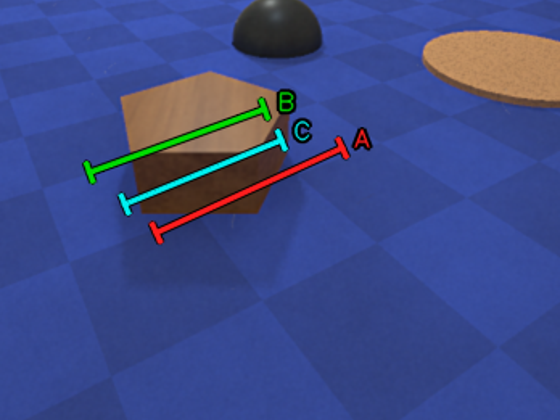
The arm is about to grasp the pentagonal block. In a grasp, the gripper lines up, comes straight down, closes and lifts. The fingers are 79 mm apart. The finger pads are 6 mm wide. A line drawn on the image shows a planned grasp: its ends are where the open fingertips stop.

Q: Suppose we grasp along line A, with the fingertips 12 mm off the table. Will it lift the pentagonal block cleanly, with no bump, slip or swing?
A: No.
